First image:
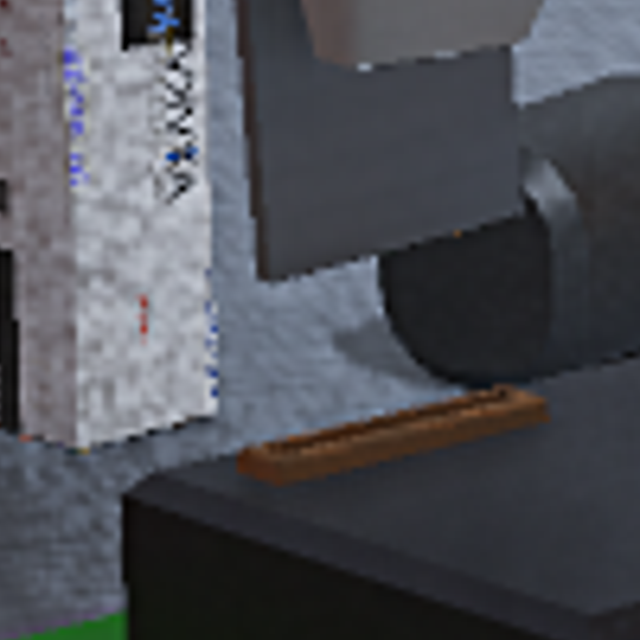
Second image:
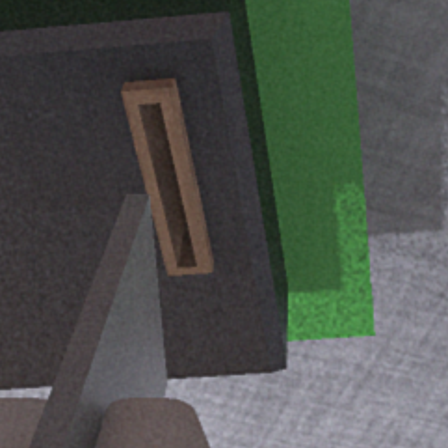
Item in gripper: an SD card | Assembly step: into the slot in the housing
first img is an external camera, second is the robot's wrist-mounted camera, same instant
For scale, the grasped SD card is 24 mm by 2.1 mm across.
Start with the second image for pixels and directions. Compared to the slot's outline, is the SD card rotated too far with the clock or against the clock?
with

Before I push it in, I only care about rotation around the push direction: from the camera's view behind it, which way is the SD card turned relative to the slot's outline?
Clockwise

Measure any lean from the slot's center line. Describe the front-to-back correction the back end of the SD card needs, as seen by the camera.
Leaning away from the camera

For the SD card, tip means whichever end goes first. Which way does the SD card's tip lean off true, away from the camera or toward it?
Away

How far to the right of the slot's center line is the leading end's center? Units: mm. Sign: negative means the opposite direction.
0.0
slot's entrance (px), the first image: [394, 421]
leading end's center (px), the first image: [391, 247]
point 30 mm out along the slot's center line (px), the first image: [387, 53]
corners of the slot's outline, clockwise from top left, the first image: [263, 447], [502, 391], [521, 396], [282, 453]
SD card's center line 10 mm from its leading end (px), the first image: [383, 127]
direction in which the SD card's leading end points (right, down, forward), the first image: [0.04, 0.95, 0.30]
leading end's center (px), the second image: [148, 293]
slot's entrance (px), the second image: [169, 191]
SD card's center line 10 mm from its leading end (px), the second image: [123, 380]
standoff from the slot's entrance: 14.3 mm
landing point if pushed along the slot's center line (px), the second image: [169, 191]
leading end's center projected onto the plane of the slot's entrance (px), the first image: [395, 421]
